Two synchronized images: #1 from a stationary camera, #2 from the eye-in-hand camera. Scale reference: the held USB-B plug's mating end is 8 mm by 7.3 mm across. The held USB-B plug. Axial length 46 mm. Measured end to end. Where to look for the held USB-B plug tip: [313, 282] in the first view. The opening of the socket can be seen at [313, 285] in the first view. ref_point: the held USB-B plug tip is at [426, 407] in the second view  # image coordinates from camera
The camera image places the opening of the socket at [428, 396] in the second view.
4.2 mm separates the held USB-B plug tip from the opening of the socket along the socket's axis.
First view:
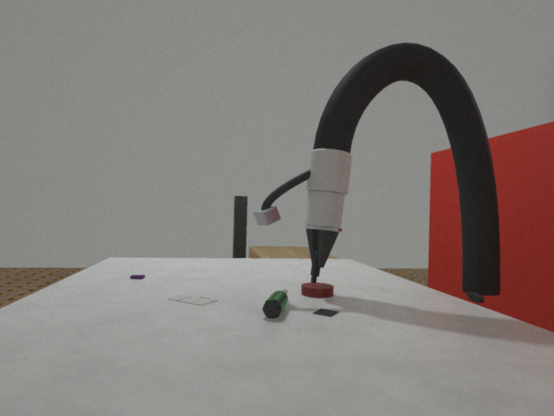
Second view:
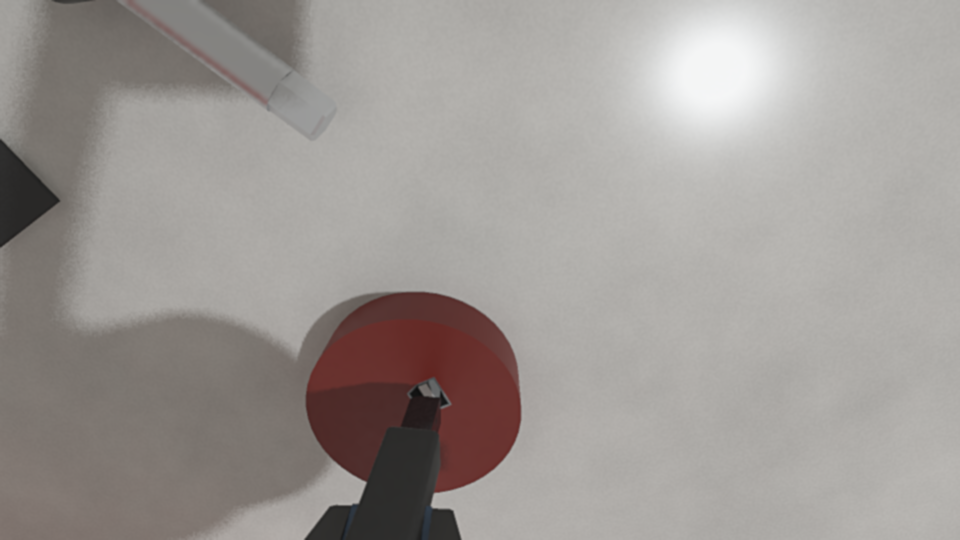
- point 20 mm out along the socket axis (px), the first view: [313, 273]
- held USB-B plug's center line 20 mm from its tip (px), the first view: [315, 271]
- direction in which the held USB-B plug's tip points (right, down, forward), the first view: [-0.15, 0.99, 0.04]
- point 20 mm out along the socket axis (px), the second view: [417, 455]
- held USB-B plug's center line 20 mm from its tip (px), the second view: [405, 476]
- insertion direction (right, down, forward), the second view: [0.02, -0.40, 0.91]
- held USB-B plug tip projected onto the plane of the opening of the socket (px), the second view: [428, 396]
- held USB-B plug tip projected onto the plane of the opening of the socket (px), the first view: [313, 285]

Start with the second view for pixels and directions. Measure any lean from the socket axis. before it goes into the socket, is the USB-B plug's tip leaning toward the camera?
yes

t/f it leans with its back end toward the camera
false

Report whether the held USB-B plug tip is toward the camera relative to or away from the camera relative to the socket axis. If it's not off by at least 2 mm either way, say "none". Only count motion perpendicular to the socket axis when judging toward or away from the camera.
none

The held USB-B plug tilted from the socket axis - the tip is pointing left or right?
right

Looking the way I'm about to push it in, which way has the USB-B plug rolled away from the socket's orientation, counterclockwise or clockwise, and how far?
Clockwise, 28°.
